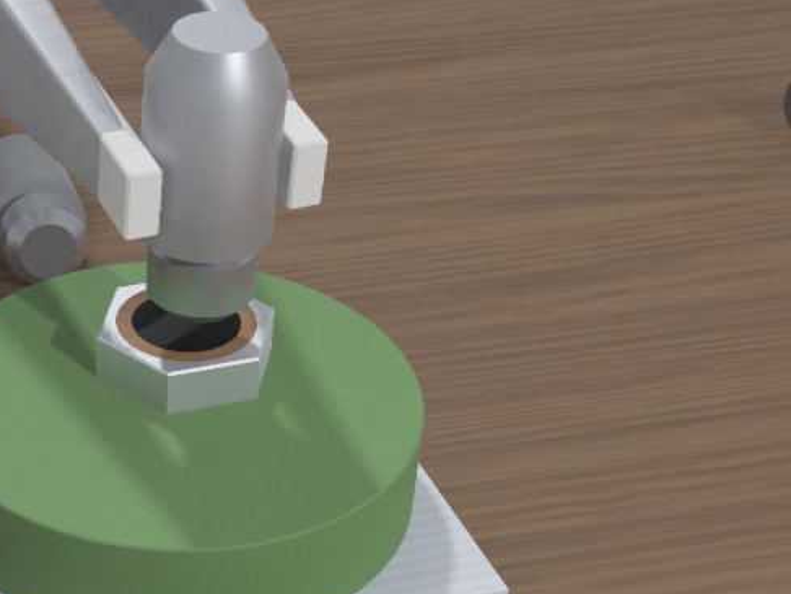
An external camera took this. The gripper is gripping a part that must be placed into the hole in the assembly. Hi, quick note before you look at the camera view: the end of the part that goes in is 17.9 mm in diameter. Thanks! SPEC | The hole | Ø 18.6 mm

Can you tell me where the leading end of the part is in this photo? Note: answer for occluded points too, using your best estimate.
[198, 301]

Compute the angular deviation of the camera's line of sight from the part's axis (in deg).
58°

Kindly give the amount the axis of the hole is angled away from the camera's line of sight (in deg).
57°

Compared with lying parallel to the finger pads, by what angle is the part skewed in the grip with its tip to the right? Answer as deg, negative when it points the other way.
-1

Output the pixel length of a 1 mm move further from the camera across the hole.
3.3

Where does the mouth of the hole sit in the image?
[186, 321]

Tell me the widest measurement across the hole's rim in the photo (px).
110 px

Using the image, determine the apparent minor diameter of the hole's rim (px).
60 px

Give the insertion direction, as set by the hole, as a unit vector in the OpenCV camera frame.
[-0.01, 0.75, 0.66]

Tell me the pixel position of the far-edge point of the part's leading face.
[199, 281]

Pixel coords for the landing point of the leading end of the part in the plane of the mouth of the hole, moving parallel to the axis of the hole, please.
[196, 335]

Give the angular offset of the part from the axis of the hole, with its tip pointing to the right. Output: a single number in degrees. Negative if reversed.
-1

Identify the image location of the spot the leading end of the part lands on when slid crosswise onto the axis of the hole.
[187, 287]

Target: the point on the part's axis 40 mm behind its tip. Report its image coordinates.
[216, 77]

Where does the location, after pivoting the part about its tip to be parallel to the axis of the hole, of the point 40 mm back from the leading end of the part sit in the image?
[209, 78]

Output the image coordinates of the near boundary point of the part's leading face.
[197, 322]

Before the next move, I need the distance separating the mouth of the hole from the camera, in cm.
35.5 cm

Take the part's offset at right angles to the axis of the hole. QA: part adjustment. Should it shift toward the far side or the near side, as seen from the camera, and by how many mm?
Far side, 4.2 mm

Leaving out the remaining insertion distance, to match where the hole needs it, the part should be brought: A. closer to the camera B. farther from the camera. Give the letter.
B

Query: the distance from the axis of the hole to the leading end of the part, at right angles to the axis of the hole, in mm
4.6 mm
